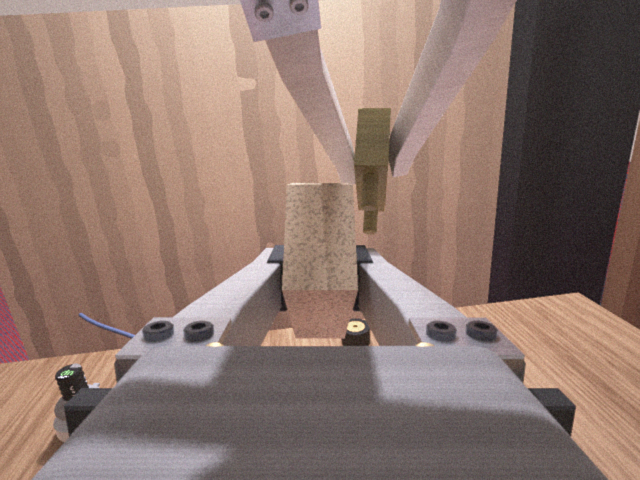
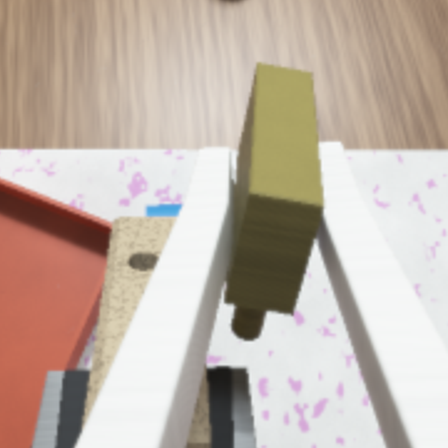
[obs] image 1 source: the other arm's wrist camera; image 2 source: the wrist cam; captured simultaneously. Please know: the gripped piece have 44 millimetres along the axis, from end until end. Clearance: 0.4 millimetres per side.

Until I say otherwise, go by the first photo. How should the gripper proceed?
Tilt the gripped piece's back end 6° left and 9° away from the camera, pivoting on its leading end. Twist it 7° counterclockwise, as seen from its back end. Shift the gripped piece 25.2 mm left and 6.6 mm towards the camera. Then slide it straight in.
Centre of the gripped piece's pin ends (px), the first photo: [369, 221]
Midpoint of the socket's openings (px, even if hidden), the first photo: [314, 225]
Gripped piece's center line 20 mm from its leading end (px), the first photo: [371, 182]
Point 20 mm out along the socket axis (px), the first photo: [314, 188]
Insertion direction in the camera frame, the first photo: [0.00, 0.90, -0.44]
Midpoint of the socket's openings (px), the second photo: [141, 303]
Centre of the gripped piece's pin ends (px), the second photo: [248, 273]
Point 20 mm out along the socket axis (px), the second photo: [143, 228]
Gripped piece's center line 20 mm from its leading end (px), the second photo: [264, 208]
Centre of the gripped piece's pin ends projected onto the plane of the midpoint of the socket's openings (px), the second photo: [247, 289]
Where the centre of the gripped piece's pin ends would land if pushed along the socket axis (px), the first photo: [369, 230]
